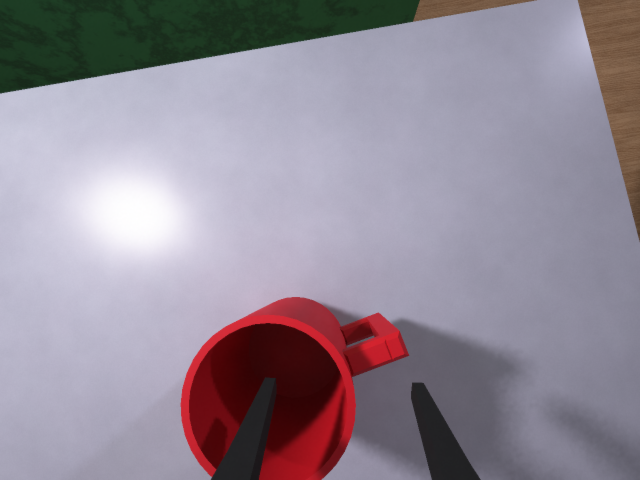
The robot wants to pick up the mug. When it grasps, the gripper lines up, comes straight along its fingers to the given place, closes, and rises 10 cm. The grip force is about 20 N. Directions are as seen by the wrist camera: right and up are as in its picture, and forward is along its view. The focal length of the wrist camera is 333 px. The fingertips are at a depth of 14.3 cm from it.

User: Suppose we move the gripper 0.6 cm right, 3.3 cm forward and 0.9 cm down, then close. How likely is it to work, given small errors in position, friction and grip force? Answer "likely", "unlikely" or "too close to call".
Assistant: likely

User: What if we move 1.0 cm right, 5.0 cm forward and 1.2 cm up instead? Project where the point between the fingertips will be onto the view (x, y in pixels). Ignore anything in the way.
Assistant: (354, 327)
